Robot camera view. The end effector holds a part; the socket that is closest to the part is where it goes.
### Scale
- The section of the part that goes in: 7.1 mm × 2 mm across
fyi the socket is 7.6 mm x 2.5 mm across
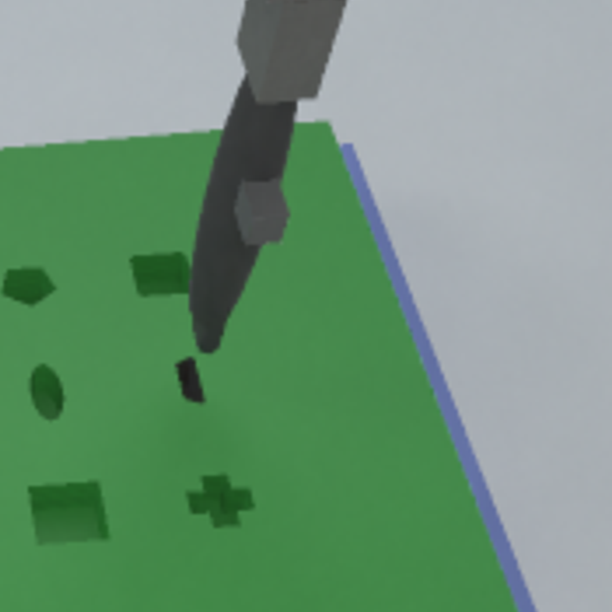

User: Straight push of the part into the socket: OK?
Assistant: Yes. It's lined up and straight, so slide it straight in.
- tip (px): (201, 339)
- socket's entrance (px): (189, 380)
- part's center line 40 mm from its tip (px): (292, 8)
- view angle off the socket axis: 43°
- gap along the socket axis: 0.69 cm
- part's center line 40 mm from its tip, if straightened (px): (292, 8)
